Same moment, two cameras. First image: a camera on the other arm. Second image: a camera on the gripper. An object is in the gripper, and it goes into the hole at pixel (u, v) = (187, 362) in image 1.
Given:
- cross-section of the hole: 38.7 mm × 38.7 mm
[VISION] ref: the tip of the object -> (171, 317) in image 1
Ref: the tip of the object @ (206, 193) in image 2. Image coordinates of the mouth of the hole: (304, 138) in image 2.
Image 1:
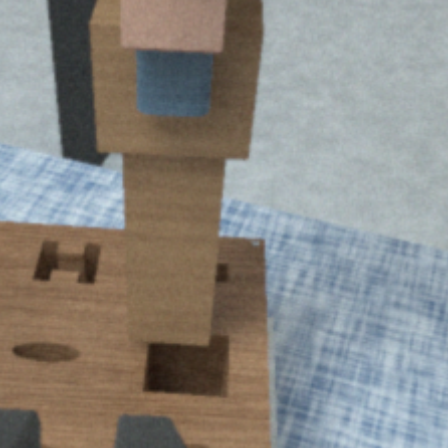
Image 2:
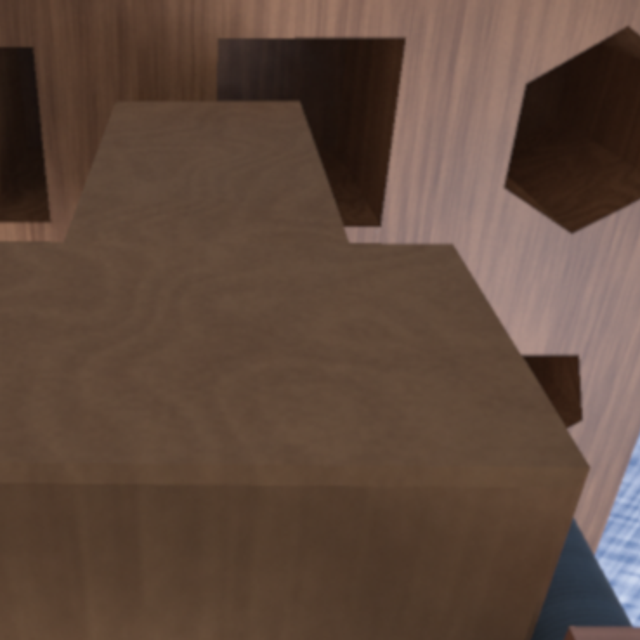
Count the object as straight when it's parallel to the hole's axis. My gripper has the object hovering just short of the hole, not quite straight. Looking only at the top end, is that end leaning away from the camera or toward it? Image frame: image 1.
Away from the camera.

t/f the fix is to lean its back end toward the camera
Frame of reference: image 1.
true

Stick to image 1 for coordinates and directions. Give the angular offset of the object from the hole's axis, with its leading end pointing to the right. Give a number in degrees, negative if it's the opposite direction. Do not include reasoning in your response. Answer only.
1

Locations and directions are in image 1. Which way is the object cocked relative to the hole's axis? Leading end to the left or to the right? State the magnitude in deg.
1° right

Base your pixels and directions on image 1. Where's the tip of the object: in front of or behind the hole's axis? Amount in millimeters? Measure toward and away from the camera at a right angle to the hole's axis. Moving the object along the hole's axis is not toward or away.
21.5 mm behind

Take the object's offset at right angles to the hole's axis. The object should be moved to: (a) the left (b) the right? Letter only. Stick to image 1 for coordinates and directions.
b

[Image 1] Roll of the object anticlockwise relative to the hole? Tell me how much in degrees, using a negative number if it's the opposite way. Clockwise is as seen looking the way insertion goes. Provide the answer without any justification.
0
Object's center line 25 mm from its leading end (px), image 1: (172, 276)
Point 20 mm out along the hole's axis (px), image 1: (189, 333)
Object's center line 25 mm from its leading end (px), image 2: (206, 234)
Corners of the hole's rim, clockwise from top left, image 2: (217, 37), (406, 37), (381, 227), (214, 228)
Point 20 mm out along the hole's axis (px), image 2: (316, 163)
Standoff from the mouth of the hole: 7.4 mm
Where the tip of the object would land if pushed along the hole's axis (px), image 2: (205, 183)
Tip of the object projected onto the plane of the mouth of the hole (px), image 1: (170, 328)

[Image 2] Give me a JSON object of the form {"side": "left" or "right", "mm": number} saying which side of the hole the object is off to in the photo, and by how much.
{"side": "left", "mm": 23.3}
